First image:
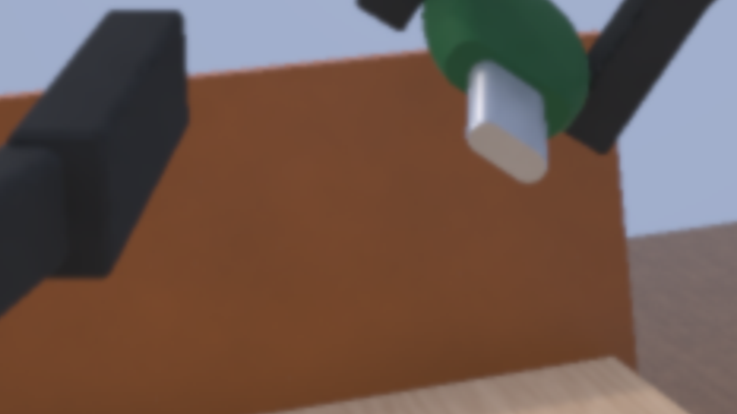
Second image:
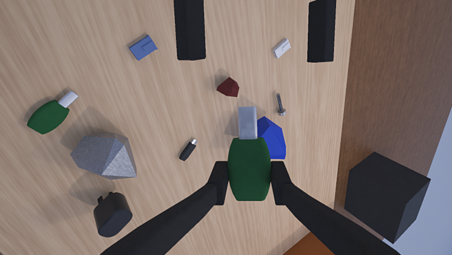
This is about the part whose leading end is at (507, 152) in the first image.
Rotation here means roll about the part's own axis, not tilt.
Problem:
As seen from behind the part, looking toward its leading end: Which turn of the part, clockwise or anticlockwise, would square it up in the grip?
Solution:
clockwise
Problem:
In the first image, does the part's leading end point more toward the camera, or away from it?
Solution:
toward
